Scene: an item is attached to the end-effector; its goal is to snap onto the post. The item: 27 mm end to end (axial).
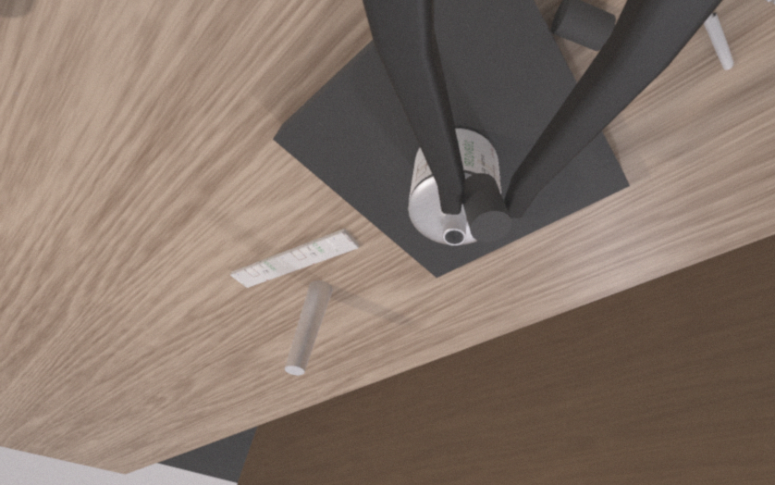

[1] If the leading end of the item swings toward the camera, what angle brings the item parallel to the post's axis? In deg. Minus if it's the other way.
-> -0.4
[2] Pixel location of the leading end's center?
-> (478, 188)
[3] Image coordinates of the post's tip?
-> (454, 237)
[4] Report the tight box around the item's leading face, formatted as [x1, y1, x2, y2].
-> [459, 172, 496, 203]
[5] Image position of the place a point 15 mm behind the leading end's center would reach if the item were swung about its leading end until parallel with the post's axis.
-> (478, 209)
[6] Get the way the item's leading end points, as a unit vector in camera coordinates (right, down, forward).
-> [-0.14, -0.73, 0.67]
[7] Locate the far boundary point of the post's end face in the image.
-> (454, 245)
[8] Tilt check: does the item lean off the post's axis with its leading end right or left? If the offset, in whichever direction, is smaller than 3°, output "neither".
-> Left
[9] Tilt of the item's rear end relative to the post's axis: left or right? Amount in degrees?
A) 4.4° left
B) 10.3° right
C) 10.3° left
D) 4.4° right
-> B
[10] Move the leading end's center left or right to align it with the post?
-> Left
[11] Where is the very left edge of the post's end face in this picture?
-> (442, 237)
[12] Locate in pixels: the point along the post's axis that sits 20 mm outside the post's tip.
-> (453, 265)
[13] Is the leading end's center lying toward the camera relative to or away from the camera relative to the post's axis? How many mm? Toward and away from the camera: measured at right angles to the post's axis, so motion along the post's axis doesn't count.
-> 34.2 mm toward
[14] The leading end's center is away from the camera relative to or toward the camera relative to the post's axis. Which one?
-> Toward
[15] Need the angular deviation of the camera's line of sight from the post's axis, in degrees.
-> 43.9
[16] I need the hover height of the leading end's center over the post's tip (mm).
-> 3.0
